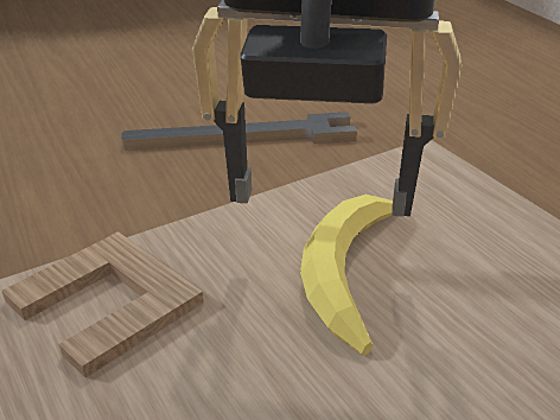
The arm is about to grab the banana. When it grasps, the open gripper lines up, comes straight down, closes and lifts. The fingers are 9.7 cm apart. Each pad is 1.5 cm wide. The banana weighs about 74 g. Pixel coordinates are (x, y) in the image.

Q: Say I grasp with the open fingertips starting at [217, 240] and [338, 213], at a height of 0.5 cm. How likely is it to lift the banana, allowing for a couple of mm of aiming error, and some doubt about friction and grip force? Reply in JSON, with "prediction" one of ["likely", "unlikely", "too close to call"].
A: {"prediction": "unlikely"}
